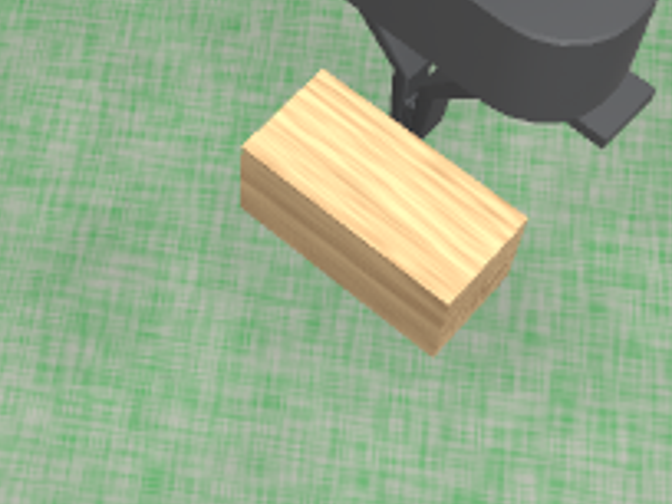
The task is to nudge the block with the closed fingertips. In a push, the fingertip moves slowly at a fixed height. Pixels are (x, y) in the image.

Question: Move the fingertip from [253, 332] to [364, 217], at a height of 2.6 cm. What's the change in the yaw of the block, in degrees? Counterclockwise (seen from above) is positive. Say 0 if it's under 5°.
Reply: 0
